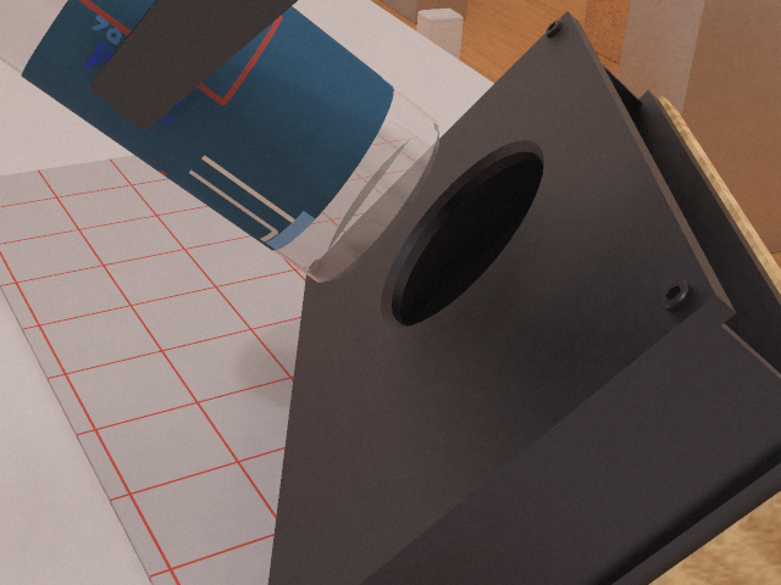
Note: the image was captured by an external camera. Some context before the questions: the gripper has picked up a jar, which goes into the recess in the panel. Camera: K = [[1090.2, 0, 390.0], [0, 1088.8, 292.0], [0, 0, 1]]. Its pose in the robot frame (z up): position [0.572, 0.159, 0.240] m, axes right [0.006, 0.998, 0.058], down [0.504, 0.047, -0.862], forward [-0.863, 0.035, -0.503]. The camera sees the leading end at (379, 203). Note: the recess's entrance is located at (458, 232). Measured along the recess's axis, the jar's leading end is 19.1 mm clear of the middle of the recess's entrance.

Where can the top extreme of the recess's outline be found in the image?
(527, 148)
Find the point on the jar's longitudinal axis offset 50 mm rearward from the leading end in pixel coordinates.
(209, 77)
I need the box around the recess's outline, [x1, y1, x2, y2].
[386, 147, 537, 320]
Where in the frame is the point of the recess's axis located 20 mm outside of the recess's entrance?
(398, 181)
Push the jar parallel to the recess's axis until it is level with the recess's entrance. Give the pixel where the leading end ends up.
(436, 250)
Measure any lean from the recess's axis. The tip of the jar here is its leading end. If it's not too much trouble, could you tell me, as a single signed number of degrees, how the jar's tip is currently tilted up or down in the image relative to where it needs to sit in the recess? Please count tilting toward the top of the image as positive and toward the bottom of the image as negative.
+3°
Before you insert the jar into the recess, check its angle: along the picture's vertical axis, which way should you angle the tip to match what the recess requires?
Down
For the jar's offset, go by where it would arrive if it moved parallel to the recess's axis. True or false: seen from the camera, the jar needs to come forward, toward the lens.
True
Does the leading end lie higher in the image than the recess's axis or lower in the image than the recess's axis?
Lower
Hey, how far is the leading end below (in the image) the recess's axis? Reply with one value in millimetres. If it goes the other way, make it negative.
6.9
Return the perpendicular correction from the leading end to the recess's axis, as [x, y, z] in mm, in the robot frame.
[1.0, 4.8, 5.9]
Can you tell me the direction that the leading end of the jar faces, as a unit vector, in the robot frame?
[0.01, 0.81, -0.59]
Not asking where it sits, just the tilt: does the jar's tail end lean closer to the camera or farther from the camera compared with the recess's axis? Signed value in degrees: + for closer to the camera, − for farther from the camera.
-1
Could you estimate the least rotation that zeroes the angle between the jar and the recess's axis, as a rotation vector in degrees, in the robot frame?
[-3, 0, 0]
